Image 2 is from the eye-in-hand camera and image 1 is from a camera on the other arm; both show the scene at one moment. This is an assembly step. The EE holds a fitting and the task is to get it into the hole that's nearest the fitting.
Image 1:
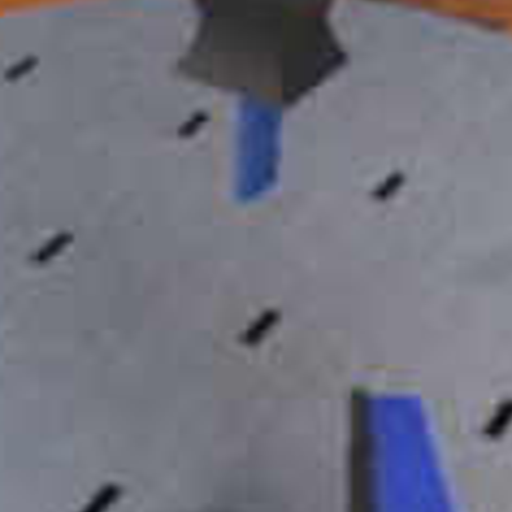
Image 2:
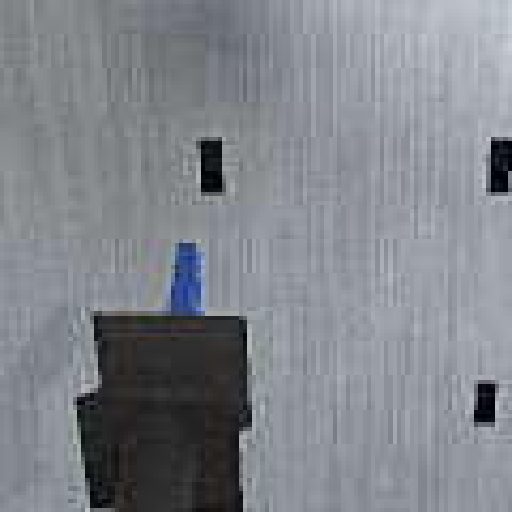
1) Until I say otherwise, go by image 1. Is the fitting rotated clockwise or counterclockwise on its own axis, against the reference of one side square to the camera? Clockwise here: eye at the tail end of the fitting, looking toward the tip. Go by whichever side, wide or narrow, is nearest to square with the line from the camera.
Clockwise
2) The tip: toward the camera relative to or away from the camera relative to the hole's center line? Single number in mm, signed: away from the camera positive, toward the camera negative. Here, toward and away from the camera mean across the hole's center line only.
-1.4
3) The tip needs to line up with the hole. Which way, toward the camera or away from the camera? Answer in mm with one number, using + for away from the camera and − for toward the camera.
1.4
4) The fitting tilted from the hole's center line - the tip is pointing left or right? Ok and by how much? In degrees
5° left
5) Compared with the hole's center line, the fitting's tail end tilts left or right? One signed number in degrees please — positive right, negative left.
5
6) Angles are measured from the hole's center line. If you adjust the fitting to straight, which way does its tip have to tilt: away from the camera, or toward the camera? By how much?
Away from the camera, 4 degrees
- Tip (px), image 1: [256, 190]
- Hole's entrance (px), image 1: [261, 327]
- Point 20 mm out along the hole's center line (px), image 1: [255, 208]
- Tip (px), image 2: [189, 266]
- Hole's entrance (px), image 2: [211, 166]
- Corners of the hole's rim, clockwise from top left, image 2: [198, 139], [221, 139], [223, 193], [201, 193]
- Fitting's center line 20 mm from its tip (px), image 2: [171, 386]
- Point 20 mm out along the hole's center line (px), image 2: [201, 254]
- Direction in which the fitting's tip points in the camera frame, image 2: [0.03, -0.70, 0.72]
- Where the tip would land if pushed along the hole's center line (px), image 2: [202, 159]
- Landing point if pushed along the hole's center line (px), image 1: [263, 333]
